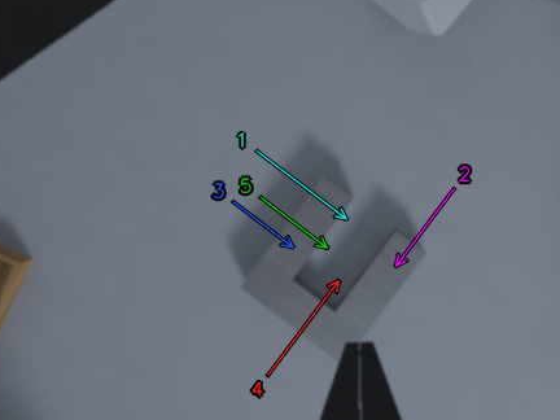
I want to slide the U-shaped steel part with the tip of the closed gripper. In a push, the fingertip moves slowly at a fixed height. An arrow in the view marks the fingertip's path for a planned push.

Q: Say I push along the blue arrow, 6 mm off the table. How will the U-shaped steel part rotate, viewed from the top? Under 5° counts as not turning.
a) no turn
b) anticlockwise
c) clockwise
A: a
